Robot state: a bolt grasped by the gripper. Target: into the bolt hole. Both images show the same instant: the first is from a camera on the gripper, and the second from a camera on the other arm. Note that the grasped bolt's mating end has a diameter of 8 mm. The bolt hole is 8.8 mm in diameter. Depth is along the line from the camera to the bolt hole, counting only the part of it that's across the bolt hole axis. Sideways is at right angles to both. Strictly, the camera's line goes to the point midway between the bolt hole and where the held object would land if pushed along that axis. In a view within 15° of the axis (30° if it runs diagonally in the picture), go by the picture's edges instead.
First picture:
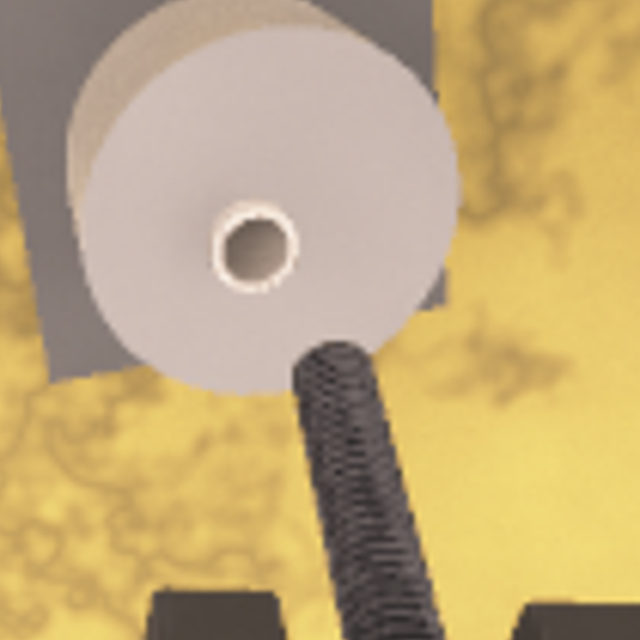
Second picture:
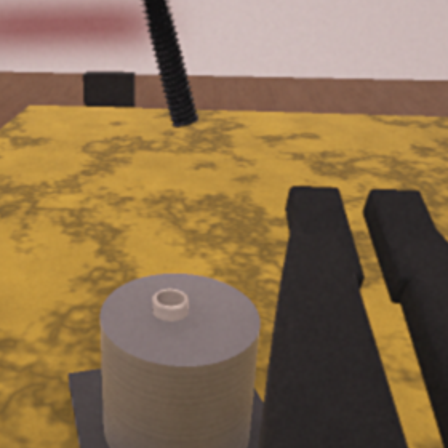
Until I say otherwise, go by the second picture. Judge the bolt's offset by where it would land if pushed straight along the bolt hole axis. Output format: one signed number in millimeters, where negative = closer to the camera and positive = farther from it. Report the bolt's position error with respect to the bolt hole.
1.9
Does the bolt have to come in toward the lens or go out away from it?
in
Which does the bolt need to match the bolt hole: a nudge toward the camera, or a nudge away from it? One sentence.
It needs a nudge toward the camera.
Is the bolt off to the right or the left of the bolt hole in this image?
The right
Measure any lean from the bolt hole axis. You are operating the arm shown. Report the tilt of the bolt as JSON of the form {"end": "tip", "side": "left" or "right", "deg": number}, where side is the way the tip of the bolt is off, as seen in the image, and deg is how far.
{"end": "tip", "side": "right", "deg": 15.4}
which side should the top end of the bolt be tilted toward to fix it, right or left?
right
